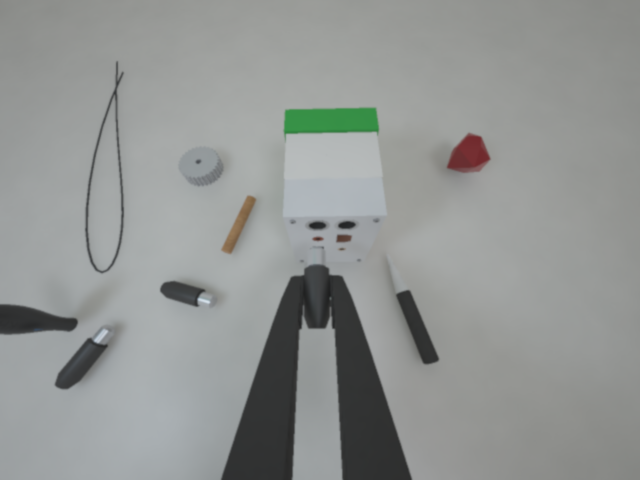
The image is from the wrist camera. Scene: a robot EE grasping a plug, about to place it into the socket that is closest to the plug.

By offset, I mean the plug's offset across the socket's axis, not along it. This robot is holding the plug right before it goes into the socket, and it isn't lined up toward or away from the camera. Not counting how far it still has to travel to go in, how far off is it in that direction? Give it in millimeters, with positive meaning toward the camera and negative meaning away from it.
-5 mm
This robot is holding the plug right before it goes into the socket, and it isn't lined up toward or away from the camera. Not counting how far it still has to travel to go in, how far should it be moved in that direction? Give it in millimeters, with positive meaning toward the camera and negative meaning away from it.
+5 mm
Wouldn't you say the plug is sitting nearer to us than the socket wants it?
No
